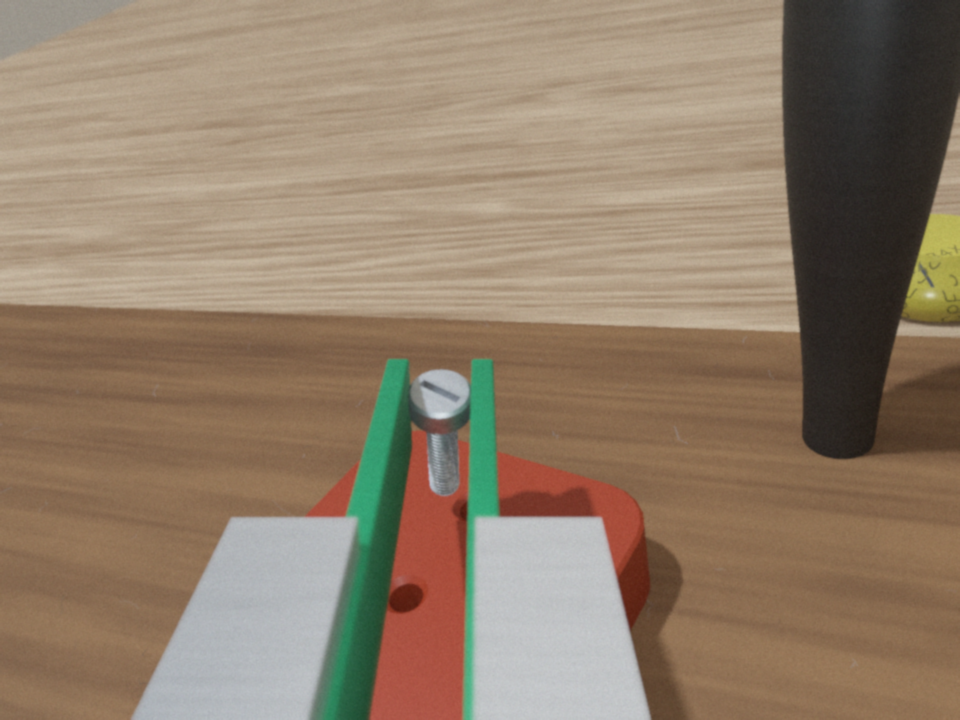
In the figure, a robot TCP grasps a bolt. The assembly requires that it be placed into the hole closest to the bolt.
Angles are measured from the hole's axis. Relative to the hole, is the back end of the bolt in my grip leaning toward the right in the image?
Yes
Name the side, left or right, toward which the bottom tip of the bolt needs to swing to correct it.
right
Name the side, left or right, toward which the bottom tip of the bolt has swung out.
left
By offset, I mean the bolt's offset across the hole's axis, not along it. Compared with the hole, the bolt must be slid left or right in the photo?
Right
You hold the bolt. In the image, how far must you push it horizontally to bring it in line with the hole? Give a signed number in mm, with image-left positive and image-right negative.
-5 mm
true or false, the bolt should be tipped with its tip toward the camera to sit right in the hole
true
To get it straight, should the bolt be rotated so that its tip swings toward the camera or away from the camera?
Toward the camera
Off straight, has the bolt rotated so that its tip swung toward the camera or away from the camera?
Away from the camera
